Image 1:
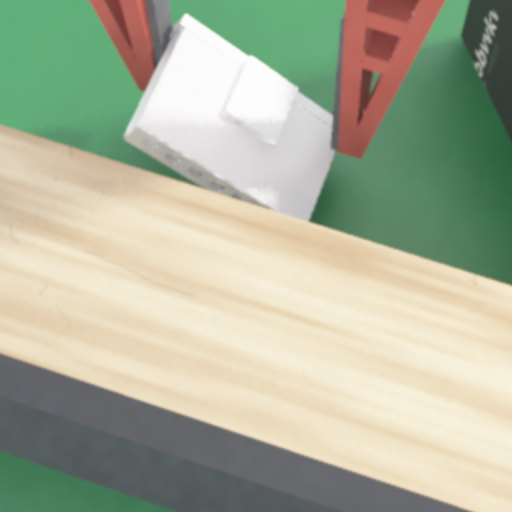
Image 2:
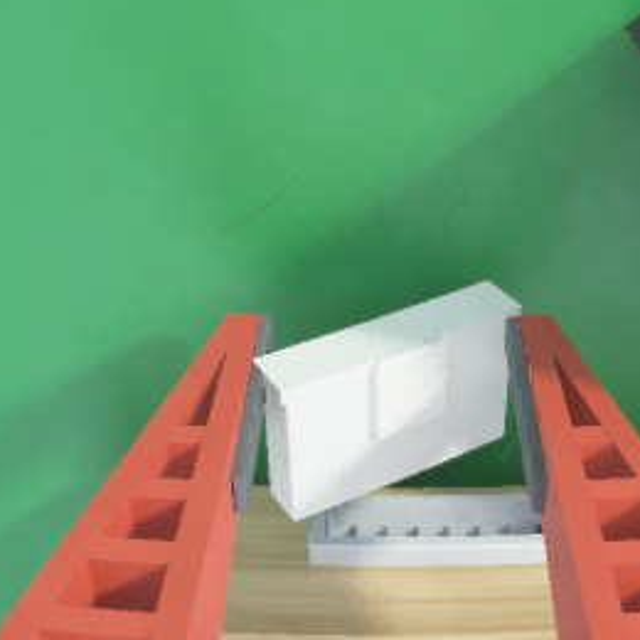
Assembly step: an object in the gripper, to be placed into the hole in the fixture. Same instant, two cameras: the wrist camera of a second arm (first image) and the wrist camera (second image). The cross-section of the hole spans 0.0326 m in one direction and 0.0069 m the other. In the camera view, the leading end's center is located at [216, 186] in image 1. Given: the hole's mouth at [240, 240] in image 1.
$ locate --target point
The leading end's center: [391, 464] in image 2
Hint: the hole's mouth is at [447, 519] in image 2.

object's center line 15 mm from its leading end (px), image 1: [248, 111]
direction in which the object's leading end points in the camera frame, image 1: [-0.32, 0.88, -0.35]
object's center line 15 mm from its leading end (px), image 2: [391, 375]
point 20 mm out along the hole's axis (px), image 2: [451, 402]
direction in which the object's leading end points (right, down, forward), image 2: [0.00, 0.93, 0.36]
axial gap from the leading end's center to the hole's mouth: 9 mm
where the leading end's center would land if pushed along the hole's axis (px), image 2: [391, 513]
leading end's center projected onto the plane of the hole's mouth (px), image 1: [196, 230]
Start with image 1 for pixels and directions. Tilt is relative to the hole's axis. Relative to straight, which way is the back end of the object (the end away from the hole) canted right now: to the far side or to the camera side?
Camera side
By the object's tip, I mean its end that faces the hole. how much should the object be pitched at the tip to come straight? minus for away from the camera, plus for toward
+2°
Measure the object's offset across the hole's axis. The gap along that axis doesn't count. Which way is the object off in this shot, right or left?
It's off to the left.
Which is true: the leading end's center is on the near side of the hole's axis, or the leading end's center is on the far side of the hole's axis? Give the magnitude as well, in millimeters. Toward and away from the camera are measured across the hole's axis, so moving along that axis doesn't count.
far side, 3 mm
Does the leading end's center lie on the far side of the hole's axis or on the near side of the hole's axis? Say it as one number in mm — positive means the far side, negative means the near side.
+3
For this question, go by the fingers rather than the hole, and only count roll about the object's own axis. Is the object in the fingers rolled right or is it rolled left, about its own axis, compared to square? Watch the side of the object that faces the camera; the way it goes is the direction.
right
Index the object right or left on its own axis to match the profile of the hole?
left
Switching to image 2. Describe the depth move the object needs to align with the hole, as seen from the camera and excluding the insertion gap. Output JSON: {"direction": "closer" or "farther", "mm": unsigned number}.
{"direction": "closer", "mm": 1}
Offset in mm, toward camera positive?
-1 mm
